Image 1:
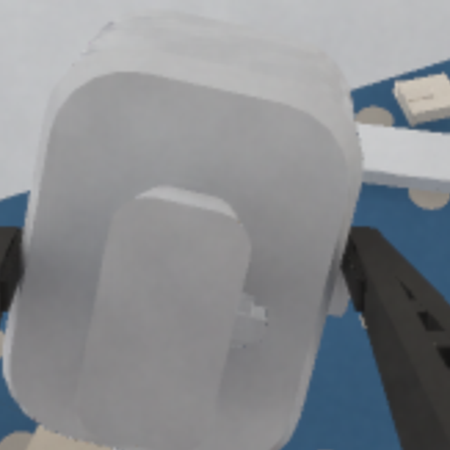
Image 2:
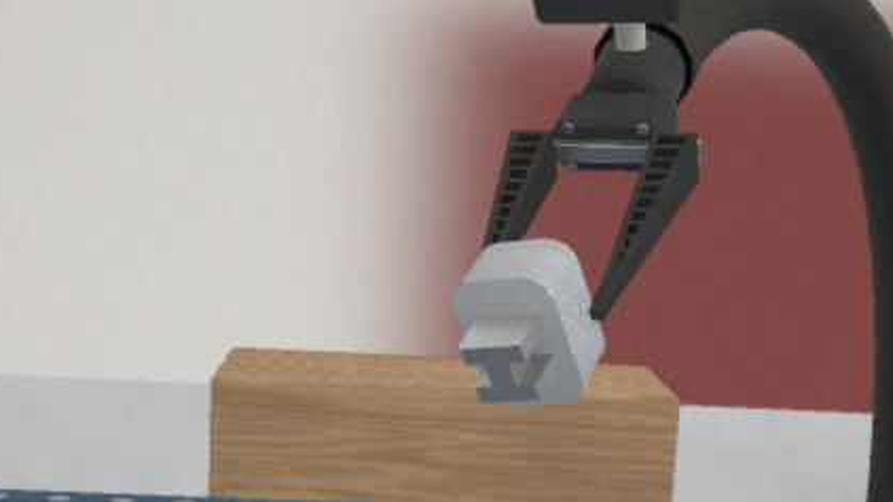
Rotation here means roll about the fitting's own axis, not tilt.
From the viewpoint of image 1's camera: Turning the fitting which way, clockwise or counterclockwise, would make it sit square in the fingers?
Counterclockwise

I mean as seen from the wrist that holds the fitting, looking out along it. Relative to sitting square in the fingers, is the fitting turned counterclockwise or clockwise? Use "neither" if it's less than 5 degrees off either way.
Clockwise

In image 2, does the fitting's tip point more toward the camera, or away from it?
Toward
